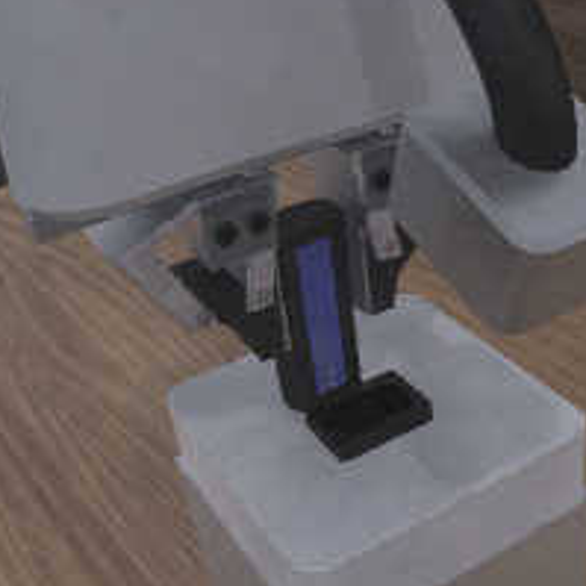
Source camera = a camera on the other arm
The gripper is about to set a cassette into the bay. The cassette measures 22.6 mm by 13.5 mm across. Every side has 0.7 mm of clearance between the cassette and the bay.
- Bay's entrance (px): (367, 406)
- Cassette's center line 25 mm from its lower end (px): (310, 315)
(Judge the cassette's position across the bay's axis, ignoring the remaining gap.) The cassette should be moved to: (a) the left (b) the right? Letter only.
b
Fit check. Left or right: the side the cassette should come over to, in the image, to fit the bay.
Right
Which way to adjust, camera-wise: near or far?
Near.
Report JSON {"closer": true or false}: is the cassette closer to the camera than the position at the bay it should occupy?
{"closer": false}
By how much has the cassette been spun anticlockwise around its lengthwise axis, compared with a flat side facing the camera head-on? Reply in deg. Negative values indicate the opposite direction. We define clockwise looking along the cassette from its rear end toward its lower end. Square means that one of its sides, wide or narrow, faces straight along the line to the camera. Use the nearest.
+25
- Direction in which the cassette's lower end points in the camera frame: [0.05, 0.82, 0.57]
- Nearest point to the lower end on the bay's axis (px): (366, 400)
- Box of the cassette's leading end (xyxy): [286, 371, 358, 411]
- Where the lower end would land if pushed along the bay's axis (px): (323, 397)
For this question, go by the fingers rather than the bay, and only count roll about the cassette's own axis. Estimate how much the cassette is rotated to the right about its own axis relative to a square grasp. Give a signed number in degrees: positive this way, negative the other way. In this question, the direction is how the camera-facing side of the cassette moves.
0
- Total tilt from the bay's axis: 0°
